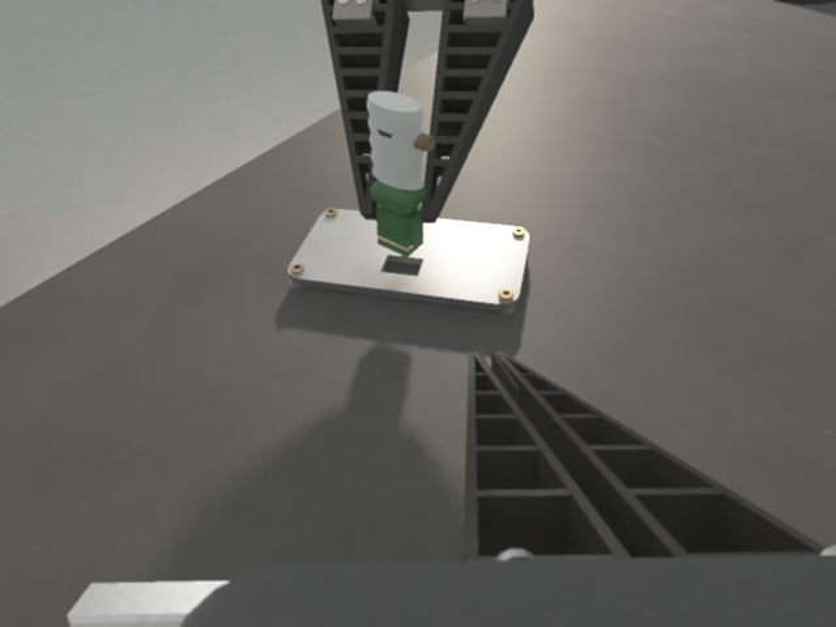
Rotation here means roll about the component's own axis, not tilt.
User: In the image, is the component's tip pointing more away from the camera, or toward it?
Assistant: away
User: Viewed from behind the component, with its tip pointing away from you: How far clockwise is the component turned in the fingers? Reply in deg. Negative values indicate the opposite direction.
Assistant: 23.2
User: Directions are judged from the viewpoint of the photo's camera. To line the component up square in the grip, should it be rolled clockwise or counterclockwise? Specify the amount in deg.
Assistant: 23.2° counterclockwise
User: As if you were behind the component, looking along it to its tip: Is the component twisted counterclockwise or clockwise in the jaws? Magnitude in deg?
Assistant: 23.2° clockwise
